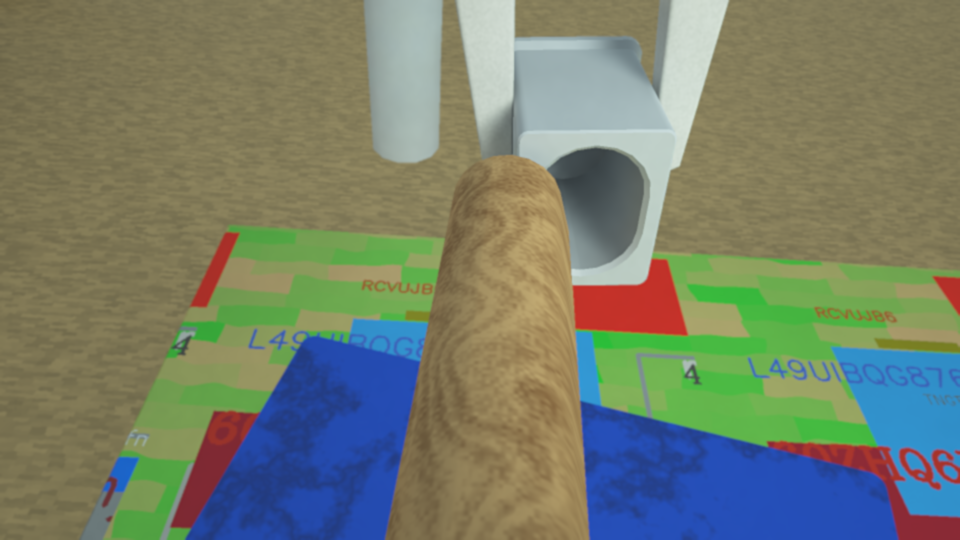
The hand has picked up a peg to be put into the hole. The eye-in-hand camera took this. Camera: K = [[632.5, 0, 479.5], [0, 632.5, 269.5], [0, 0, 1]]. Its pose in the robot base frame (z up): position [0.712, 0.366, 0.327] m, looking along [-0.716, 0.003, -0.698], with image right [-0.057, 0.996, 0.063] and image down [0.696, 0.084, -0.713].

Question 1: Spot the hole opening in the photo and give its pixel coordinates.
(588,216)

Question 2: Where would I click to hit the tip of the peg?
(512,221)

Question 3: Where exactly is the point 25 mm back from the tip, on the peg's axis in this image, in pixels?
(507,306)

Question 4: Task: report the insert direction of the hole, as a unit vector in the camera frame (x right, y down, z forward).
[-0.01, -0.65, 0.76]

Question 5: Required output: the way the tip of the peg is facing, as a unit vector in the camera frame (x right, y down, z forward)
[0.07, -0.62, 0.78]

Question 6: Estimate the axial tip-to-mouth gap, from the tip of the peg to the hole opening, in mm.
2.6 mm

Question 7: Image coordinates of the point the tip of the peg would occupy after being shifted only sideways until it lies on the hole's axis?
(589,223)

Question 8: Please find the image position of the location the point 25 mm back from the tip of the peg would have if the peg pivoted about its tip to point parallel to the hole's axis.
(518,310)

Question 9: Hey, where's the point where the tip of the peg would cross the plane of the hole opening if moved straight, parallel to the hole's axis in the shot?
(511,213)

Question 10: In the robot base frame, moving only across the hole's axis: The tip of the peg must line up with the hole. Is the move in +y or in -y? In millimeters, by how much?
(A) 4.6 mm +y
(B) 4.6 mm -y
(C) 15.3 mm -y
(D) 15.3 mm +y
D

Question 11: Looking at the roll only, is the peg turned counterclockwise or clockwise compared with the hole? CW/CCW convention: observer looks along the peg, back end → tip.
Counterclockwise

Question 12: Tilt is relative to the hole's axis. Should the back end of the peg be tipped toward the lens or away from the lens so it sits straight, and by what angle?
Away from the lens, 3°

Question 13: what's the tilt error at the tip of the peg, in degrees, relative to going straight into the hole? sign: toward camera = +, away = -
-3°

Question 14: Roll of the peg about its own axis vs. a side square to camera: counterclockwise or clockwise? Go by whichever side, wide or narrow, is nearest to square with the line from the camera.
Counterclockwise

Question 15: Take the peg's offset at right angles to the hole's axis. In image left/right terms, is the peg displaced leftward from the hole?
Yes

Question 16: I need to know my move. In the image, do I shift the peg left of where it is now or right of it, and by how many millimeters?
Right of it, 14.9 mm

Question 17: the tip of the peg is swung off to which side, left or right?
right

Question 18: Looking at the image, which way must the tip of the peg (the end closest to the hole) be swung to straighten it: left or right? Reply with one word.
left

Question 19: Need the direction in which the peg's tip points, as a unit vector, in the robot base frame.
[-0.99, 0.02, -0.10]

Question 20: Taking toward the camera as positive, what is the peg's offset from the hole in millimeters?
3.6 mm

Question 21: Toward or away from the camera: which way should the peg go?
Away from the camera
